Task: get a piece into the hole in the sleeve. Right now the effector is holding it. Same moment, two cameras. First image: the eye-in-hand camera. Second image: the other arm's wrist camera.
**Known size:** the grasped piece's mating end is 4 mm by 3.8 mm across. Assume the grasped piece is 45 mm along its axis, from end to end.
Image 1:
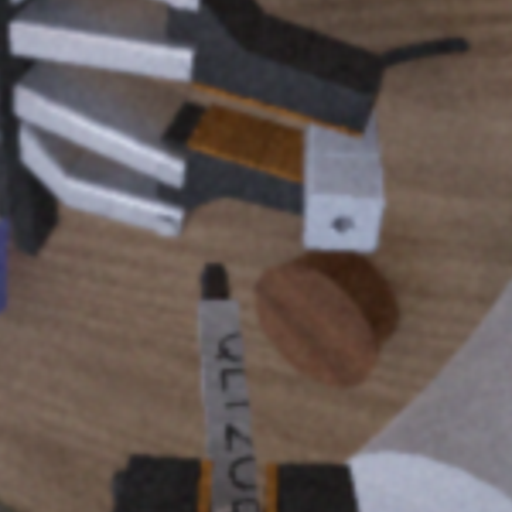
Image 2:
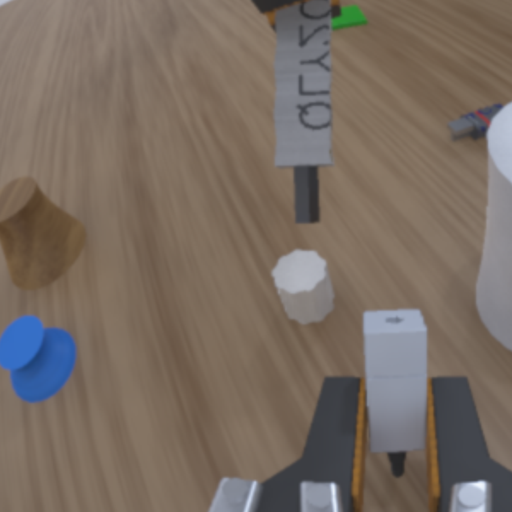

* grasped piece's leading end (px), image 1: (214, 270)
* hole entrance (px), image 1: (343, 225)
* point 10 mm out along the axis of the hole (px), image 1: (344, 271)
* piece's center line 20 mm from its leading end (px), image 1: (224, 391)
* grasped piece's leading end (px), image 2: (306, 223)
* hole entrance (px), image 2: (393, 319)
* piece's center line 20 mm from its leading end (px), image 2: (304, 97)
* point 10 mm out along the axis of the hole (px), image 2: (392, 273)
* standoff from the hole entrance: 24 mm
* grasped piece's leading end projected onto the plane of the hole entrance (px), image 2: (316, 363)
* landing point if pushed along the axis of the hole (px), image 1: (225, 154)
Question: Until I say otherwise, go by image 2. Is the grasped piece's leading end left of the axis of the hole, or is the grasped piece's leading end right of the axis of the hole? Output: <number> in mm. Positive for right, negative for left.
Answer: -15
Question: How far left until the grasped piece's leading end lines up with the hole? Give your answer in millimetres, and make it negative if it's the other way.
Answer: -15
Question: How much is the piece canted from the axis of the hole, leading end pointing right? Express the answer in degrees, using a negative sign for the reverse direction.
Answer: 0
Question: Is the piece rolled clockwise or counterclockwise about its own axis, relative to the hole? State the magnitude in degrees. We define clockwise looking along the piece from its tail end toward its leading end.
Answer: Unclear from this view: somewhere between 7° clockwise and 25° counterclockwise. A closer look or another angle would help.
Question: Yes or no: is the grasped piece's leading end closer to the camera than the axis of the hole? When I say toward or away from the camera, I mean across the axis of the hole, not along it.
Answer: yes
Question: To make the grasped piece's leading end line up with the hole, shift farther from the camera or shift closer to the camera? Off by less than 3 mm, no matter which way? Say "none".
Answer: farther
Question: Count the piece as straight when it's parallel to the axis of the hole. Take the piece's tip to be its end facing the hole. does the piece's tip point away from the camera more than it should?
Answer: no
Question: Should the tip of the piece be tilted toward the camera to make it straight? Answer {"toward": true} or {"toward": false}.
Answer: {"toward": false}
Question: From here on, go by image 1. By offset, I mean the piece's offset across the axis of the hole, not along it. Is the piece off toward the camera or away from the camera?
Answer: toward the camera
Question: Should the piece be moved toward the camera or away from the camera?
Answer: away from the camera
